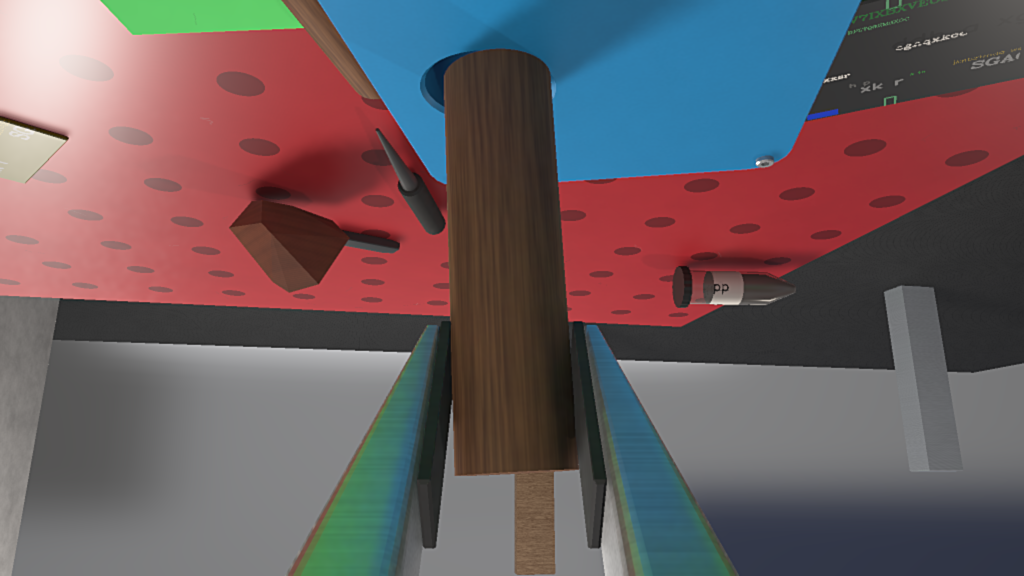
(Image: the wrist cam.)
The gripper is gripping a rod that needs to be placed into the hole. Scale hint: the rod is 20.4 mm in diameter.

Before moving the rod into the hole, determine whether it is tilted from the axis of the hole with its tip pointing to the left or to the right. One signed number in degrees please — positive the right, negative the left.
-3

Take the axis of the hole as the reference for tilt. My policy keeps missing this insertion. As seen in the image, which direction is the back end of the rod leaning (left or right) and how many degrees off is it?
Right, 3 degrees
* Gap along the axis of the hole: 0.7 mm
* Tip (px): (497, 80)
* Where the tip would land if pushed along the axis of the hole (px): (497, 77)
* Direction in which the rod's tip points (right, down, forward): [-0.05, -0.96, 0.27]

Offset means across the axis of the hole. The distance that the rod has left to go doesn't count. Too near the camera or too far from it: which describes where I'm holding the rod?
Too near the camera.

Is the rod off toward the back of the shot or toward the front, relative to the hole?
Toward the front
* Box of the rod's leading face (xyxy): [444, 48, 550, 107]
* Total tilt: 3 degrees
